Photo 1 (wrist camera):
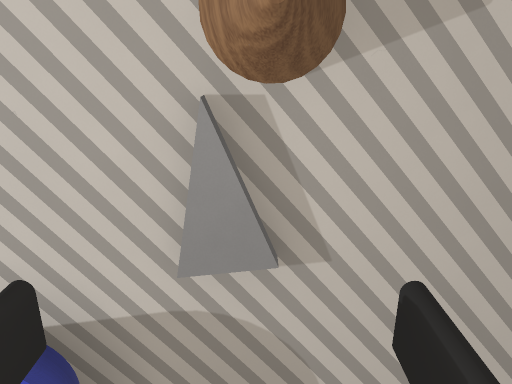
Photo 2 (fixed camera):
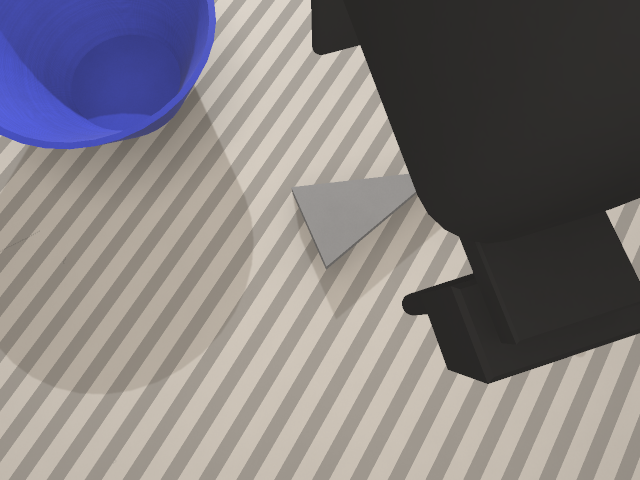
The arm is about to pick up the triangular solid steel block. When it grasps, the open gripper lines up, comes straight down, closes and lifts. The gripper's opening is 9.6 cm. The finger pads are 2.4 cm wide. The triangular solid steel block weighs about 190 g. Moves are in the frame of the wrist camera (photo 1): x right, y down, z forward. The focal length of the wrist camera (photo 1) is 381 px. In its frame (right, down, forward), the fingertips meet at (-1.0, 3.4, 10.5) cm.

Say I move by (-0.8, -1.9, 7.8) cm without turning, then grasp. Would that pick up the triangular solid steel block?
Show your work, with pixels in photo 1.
Open fingertips: (117, 223) and (317, 223)
Their height above the table: 0.5 cm
Way in: clear.
The fingers overlap it by 0.7 cm from their tips.
Width at the pads: 4.0 cm
Once gripped, the pads press on it about 15° from head-on.
Weight: about 190 g
Center of mass: (220, 215), 0.5 cm horizontally from the middle of where it's gripped
The pads can hold that.
Answer: Yes.

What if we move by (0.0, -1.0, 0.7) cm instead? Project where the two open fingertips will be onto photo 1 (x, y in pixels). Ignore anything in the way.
(58, 271) and (384, 272)

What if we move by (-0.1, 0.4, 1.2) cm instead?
(63, 315) and (376, 316)

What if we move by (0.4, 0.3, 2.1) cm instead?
(91, 303) and (382, 303)

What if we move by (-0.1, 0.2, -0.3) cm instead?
(33, 326) and (392, 327)

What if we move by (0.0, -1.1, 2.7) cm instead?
(86, 258) and (363, 258)

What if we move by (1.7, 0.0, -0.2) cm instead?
(105, 316) and (460, 317)
